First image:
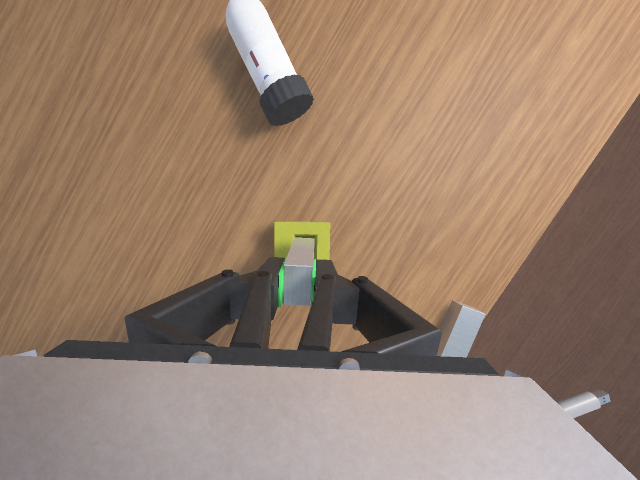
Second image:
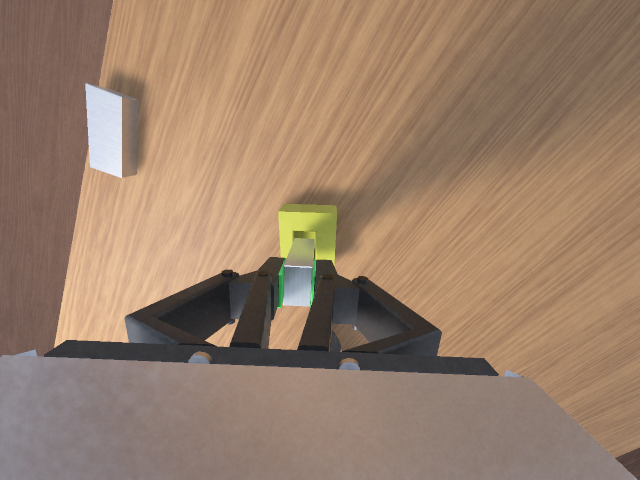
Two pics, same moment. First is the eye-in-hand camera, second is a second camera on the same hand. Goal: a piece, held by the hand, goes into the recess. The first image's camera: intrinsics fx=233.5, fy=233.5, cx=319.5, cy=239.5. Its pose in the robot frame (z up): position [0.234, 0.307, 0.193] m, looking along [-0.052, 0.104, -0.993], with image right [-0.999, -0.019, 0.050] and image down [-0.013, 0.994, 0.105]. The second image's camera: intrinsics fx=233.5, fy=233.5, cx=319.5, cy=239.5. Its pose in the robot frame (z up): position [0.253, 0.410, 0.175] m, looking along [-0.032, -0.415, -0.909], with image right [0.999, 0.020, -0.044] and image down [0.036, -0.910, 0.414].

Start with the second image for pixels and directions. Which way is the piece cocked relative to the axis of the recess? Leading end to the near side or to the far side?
far side
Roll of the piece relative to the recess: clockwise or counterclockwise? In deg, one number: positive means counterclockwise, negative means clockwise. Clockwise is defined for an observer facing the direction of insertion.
-2
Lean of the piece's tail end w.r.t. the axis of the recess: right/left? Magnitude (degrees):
right, 1°
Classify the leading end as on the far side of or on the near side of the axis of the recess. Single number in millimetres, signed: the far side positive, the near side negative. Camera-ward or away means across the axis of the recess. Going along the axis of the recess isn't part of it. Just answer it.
0
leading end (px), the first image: (304, 252)
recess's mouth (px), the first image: (305, 251)
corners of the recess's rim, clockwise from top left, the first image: (294, 235), (315, 235), (315, 266), (294, 266)
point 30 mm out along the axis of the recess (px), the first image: (304, 258)
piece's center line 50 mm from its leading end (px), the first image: (297, 283)
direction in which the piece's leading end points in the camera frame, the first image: [0.00, -0.26, 0.96]
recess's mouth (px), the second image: (304, 246)
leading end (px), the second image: (304, 252)
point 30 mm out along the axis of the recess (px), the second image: (299, 267)
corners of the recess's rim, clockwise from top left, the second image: (293, 231), (315, 232), (315, 260), (294, 259)
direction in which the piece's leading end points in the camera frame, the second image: [0.00, -0.26, 0.96]
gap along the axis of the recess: 9 mm
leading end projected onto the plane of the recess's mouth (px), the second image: (305, 247)
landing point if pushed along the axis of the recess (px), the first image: (304, 250)
